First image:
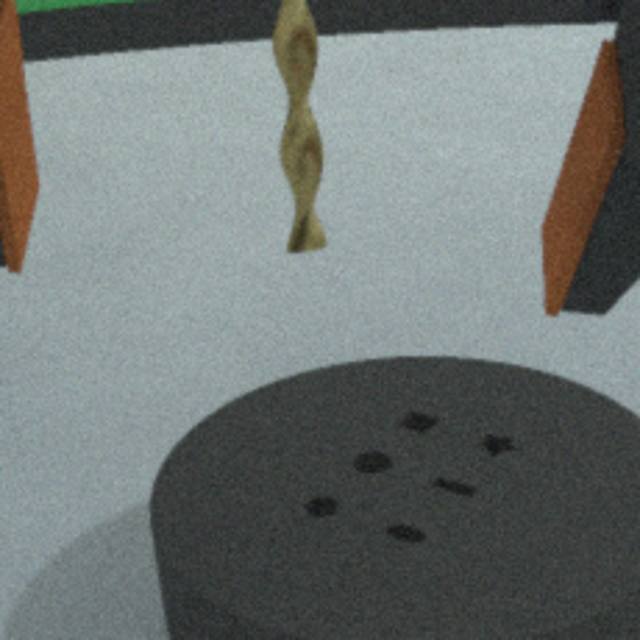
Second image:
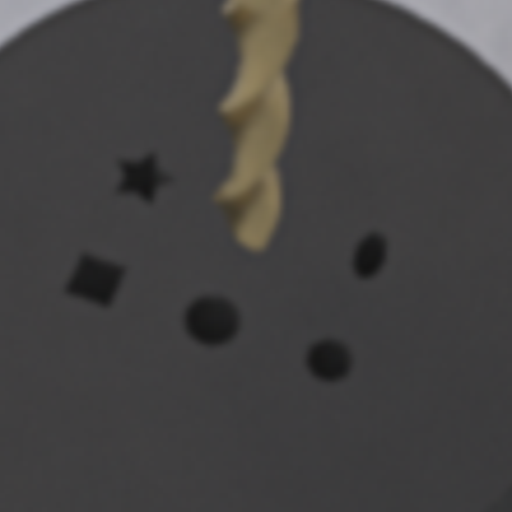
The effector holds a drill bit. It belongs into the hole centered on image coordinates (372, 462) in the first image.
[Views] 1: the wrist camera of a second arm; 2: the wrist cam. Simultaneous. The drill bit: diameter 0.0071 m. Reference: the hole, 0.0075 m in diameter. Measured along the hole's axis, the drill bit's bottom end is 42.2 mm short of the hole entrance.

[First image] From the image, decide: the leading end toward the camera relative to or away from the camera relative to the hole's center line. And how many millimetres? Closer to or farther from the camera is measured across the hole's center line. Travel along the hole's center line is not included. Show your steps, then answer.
The first image: leading end at [306, 247], hole at [372, 462]
The second image: leading end at [244, 224], hole at [212, 320]
Let g be the gap along the axis, d the offset away from the first image's camera, and s the offset to the right in the first image
s ≈ -9.3 mm
In the first image it looks 35.6 mm out along the axis: 0.85 g + 0.53 d + 0.01 s = 35.6
In the second image it looks 3.1 mm across the axis (right is positive): -0.96 d - 0.29 s = 3.1
Solving: g = 42.3 mm, d = -0.4 mm
So: 0.4 mm toward
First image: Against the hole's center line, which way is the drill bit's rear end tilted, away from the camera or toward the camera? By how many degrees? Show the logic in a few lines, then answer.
Leading end at [306, 247]
30 mm back along its center line: [296, 71]
If it were straight, that would be at [296, 71]
The difference has a component of 0.0 px away from the camera
At about 1.71 px/mm, that's 0.0 / 1.71 = 0.0 mm
Its rear end leans asin(0.0 / 30) = 0° that way
So: 0°
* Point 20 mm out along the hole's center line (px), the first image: [368, 363]
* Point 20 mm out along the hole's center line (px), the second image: [216, 247]
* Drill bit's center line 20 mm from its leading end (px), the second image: [252, 131]
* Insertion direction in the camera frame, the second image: [-0.11, 0.45, 0.89]
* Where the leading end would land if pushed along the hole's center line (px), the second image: [232, 382]
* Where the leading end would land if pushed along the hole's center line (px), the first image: [320, 466]
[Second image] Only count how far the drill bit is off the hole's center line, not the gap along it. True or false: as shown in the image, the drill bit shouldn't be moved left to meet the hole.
False
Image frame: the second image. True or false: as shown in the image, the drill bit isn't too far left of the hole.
True
